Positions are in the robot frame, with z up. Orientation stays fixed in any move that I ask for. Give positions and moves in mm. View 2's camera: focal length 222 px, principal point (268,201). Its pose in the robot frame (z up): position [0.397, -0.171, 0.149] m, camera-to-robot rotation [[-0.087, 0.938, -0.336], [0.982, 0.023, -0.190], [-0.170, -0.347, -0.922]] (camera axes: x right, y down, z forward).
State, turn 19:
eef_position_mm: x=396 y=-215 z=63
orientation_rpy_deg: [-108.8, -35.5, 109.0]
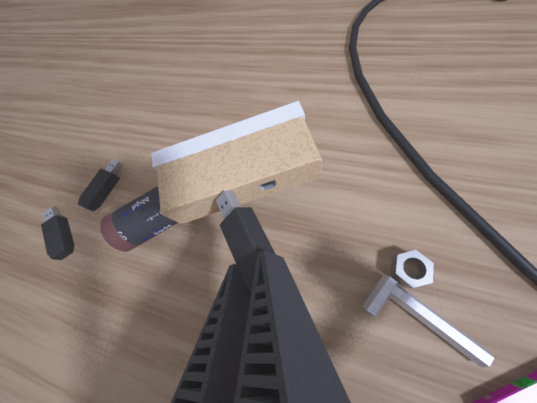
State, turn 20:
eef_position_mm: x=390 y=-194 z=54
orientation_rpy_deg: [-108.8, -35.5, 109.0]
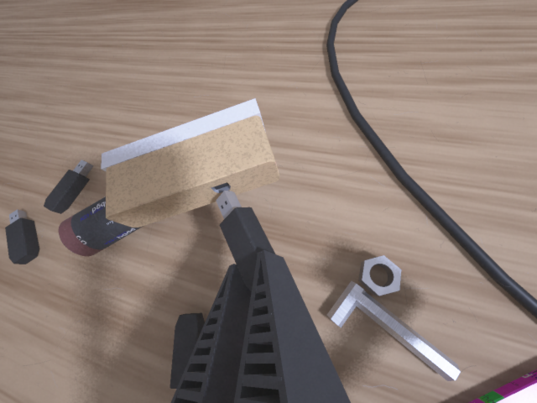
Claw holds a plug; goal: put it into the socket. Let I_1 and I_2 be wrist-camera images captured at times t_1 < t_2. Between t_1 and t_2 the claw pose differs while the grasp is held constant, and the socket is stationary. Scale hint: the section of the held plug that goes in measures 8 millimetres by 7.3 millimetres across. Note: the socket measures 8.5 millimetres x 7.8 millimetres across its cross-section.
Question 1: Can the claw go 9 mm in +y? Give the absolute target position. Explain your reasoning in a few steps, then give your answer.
Now at x=390 y=-194 z=54
Move by x=0 y=9 z=0
x: 390 + 0 = 390
y: -194 + 9 = -185
z: 54 + 0 = 54
Final answer: x=390 y=-185 z=54
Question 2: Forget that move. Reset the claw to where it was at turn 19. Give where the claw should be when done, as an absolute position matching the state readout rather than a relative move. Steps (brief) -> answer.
Now at x=390 y=-194 z=54
Move by x=6 y=-21 z=9
x: 390 + 6 = 396
y: -194 - 21 = -215
z: 54 + 9 = 63
Final answer: x=396 y=-215 z=63
